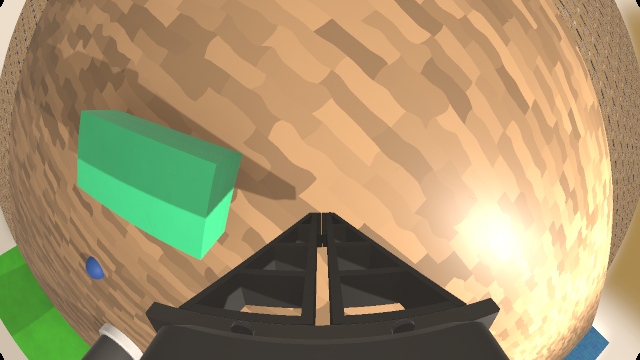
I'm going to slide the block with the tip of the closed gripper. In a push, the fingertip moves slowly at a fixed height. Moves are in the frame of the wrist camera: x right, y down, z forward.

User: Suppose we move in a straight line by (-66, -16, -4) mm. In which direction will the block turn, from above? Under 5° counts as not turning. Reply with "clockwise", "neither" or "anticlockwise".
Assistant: neither
